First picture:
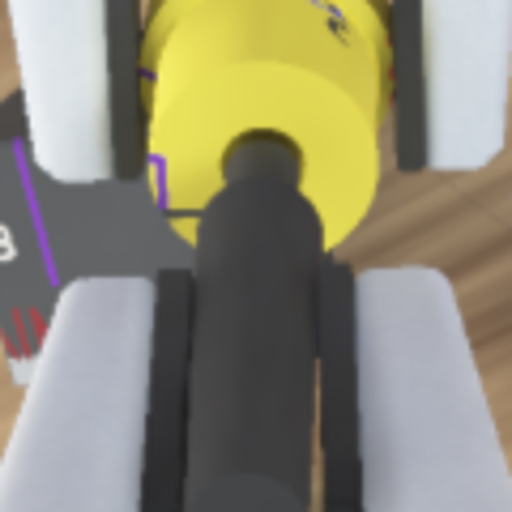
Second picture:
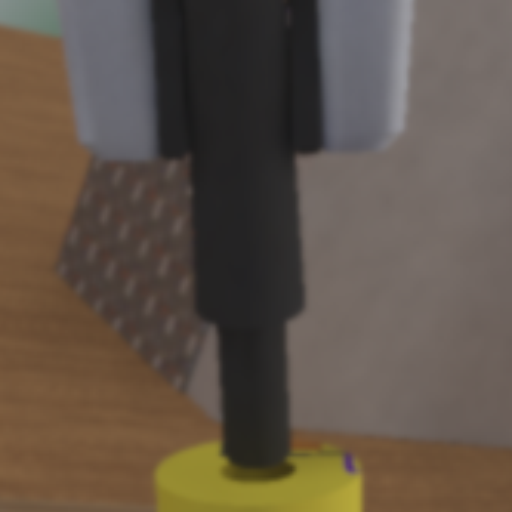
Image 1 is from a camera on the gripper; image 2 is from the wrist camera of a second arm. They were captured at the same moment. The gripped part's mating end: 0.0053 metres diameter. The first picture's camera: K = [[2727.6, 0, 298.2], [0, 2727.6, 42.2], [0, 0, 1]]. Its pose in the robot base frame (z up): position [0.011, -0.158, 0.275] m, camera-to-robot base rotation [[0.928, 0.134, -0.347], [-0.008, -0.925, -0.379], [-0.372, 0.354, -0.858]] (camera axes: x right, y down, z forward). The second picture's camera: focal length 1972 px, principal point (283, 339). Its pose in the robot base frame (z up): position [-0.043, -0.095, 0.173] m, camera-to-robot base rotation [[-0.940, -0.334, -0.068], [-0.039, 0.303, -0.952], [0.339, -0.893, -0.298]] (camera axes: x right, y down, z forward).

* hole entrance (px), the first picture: (263, 165)
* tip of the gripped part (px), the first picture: (262, 176)
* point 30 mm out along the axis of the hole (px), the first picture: (253, 398)
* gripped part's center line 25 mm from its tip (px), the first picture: (256, 309)
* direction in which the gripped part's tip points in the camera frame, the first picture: [0.00, -0.27, 0.96]
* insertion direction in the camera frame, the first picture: [0.01, -0.42, 0.91]
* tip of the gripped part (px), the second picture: (257, 454)
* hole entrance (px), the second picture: (258, 470)
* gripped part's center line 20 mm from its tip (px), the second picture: (245, 210)
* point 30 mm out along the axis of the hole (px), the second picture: (245, 82)
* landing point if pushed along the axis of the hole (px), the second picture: (258, 469)
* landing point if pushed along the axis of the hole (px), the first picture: (263, 168)
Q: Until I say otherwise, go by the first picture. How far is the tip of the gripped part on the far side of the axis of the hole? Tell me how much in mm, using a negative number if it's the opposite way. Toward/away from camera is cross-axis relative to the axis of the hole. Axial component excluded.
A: 0
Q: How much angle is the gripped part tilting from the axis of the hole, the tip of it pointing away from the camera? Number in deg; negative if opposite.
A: 9
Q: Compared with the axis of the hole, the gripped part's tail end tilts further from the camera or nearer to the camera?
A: nearer
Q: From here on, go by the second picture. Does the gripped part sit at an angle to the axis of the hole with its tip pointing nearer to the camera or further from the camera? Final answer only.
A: further
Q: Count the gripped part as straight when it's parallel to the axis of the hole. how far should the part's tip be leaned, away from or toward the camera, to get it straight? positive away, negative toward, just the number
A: -9°
